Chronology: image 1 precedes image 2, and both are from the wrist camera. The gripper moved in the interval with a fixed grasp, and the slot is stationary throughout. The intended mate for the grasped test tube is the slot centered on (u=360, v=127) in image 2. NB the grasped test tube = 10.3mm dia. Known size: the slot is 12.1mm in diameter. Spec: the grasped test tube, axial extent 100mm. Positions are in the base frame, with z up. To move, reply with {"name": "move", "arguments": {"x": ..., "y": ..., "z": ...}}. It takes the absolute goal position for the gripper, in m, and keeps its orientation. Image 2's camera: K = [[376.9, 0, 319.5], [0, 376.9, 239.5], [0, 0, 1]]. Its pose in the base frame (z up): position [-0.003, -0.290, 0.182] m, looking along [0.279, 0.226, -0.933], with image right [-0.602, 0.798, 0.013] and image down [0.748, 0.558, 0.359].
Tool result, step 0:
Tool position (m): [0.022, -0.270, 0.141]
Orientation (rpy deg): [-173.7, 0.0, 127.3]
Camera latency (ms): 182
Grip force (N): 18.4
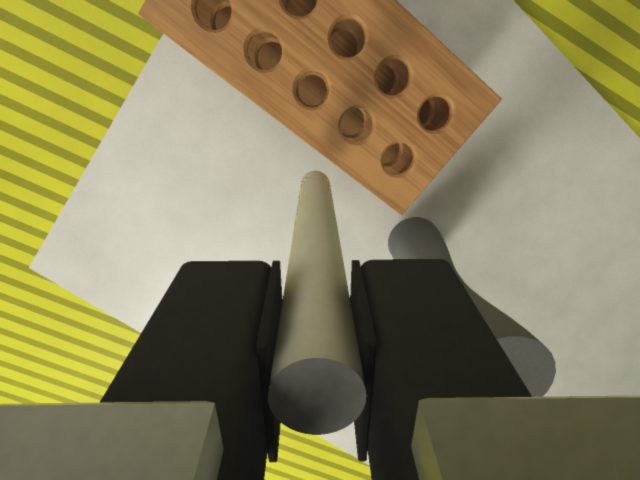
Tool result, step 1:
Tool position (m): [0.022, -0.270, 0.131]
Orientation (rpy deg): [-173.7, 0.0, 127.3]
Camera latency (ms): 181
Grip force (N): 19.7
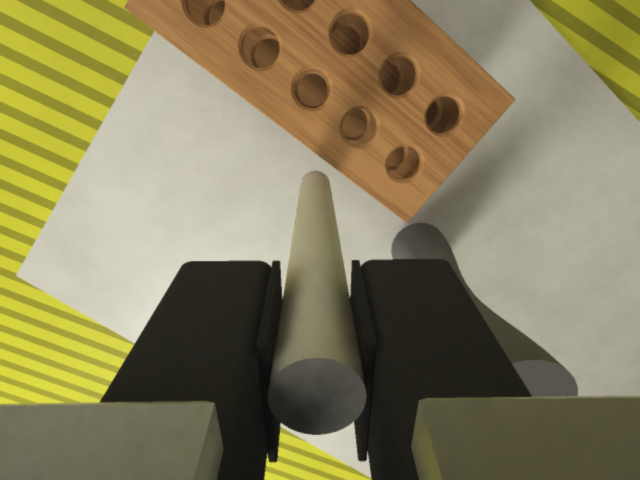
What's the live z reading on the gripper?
0.131 m
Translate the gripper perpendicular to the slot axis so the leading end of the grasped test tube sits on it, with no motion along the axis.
{"name": "move", "arguments": {"x": -0.002, "y": -0.269, "z": 0.131}}
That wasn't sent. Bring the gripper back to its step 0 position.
{"name": "move", "arguments": {"x": 0.022, "y": -0.270, "z": 0.141}}
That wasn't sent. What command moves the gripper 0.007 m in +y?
{"name": "move", "arguments": {"x": 0.022, "y": -0.263, "z": 0.131}}
